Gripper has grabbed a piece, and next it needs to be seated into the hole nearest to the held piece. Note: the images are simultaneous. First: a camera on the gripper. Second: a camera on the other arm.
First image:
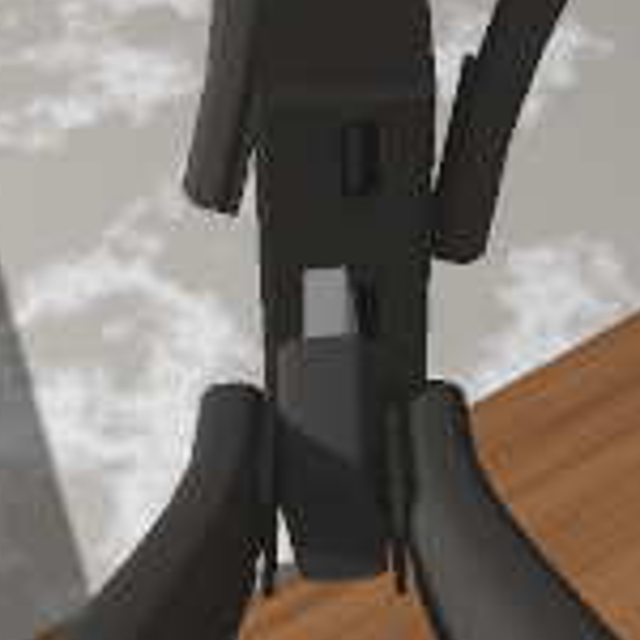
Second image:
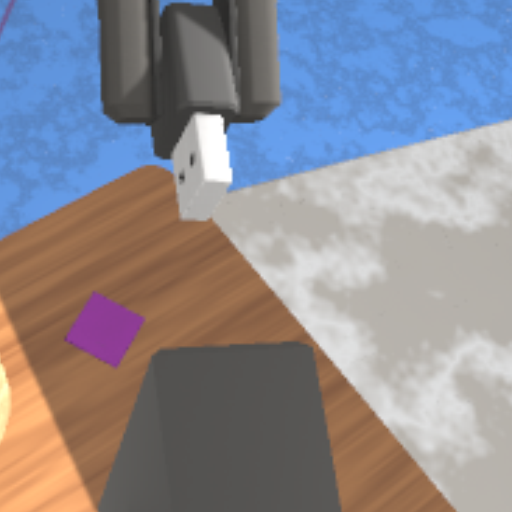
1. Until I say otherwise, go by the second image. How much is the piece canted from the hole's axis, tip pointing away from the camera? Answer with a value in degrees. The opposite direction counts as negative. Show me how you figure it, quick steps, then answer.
Tip at (206, 201)
30 mm back along its center line: (181, 42)
If it were straight, that would be at (181, 42)
The difference has a component of 0.0 px farther from the camera
At about 3.63 px/mm, that's 0.0 / 3.63 = 0.0 mm
Its tail end leans asin(0.0 / 30) = 0° that way
=> 0
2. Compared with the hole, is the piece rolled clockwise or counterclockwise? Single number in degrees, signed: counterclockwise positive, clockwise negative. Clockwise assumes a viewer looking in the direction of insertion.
+8
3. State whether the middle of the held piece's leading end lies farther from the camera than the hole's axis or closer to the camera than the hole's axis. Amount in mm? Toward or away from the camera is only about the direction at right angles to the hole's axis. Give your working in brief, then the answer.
The second image: tip at (206, 201), hole at (203, 370)
The first image: tip at (332, 306), hole at (361, 161)
Let g be the gap along the axis, d the offset away from the second image's camera, and s the offset to the right in the second image
s ≈ 4.0 mm
In the second image it looks 24.9 mm out along the axis: 0.94 g - 0.35 d = 24.9
In the first image it looks 15.9 mm out along the axis: 0.65 g + 0.74 d - 0.2 s = 15.9
Solving: g = 26.3 mm, d = -0.5 mm
=> 0.5 mm closer
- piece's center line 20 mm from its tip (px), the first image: (334, 443)
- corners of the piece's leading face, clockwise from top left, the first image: (304, 269), (345, 265), (360, 341), (320, 345)
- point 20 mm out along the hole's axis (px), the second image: (185, 244)
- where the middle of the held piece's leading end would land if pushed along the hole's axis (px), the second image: (230, 365)
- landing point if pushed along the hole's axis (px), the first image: (330, 152)
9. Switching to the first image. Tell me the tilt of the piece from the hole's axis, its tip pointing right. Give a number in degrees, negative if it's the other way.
0
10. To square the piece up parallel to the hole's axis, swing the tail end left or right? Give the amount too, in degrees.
0°
